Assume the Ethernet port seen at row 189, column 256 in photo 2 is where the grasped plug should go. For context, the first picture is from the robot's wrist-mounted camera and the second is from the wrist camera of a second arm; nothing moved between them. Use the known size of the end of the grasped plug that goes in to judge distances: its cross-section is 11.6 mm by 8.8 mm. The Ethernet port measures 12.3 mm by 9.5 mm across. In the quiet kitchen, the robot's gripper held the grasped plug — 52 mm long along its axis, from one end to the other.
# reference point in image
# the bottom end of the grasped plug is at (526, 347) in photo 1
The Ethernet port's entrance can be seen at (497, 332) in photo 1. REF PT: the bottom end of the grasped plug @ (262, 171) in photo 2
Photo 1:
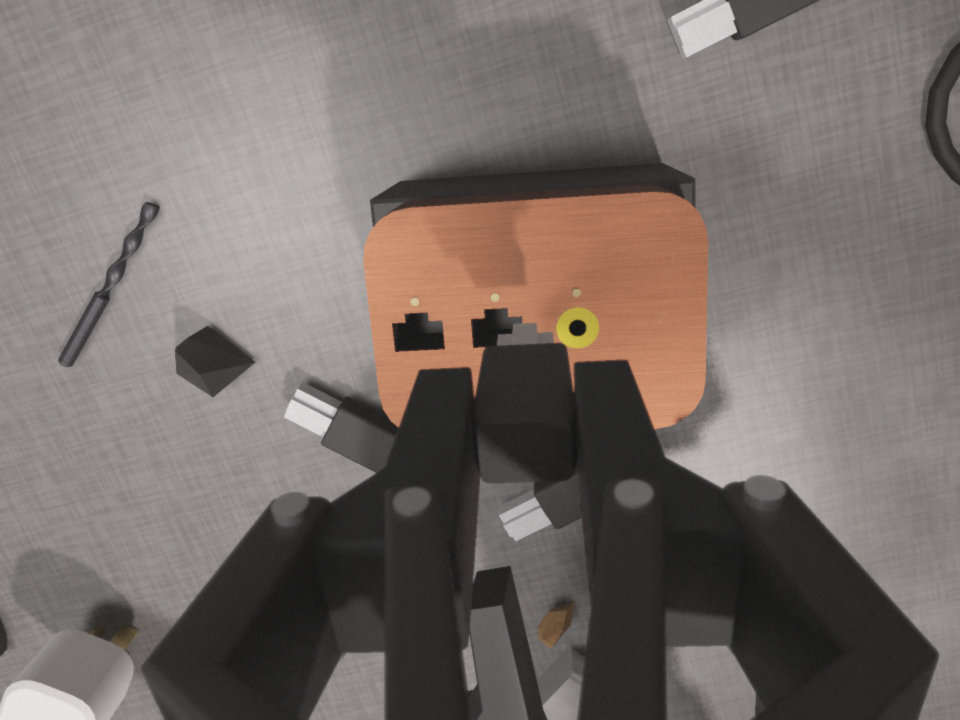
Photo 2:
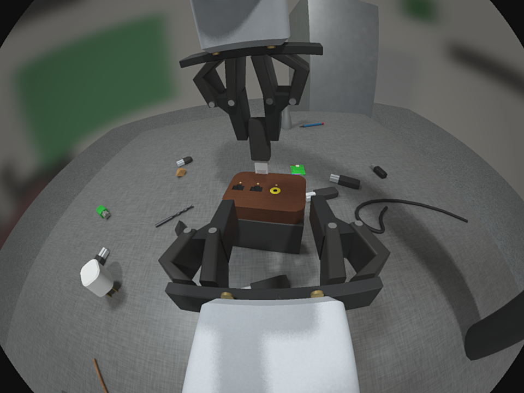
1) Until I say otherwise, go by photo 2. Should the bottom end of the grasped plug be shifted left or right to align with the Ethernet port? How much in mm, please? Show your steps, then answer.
Leading end at (262, 171), Ethernet port at (256, 189)
Gap along the axis ≈ 19.7 mm
Pushed straight in, it lands at (263, 188)
Its miss has a component of 7.4 px right
Scale that way ≈ 1.0 px/mm
Offset = 7.4 / 1.0 = 7.4 mm
Answer: left, 7.4 mm

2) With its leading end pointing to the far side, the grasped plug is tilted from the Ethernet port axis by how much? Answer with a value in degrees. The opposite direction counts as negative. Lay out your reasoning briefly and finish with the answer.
If it were straight, the grasped plug would be seen about 57° from end-on
It's seen about 57° from end-on
Its back end leans 57 - 57 = 0°
Answer: 0

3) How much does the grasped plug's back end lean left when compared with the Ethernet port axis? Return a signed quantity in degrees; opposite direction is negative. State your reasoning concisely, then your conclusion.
Leading end at (262, 171)
50 mm back along its center line: (258, 120)
If it were straight, that would be at (258, 120)
The difference has a component of 0.1 px left
At about 1.25 px/mm, that's 0.1 / 1.25 = 0.1 mm
Its back end leans asin(0.1 / 50) = 0° that way
Answer: 0

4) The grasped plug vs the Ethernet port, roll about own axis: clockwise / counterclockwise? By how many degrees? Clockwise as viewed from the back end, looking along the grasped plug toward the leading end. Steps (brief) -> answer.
Across its leading end, its midline runs from (256, 171) to (268, 172)
Matched to the Ethernet port, that would run from (256, 171) to (268, 172)
So it's rolled about 0°
Answer: 0°

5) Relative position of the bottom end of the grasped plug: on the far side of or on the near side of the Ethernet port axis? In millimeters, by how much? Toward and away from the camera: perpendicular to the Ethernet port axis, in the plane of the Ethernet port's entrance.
far side, 0.1 mm
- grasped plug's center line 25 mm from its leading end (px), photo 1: (525, 389)
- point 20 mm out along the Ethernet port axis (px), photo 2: (254, 172)
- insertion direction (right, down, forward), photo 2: [0.06, 0.76, 0.65]
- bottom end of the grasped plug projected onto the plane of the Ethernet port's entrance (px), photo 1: (526, 322)

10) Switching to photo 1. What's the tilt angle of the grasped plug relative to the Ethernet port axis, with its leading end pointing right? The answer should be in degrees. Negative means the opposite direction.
0
